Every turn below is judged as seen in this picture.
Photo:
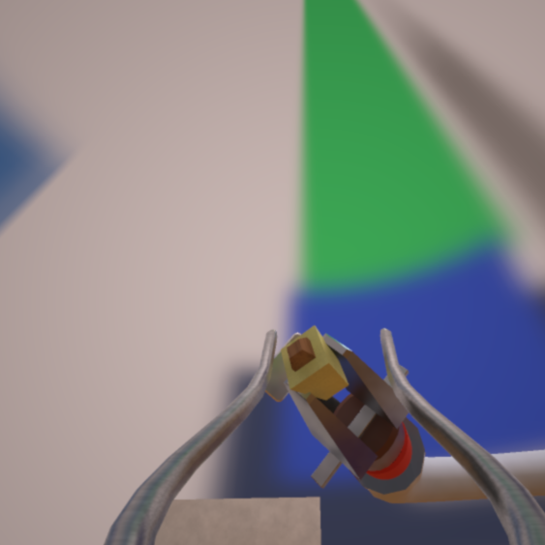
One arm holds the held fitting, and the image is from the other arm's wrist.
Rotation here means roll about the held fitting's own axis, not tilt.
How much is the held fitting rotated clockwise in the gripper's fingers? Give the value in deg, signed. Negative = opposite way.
27
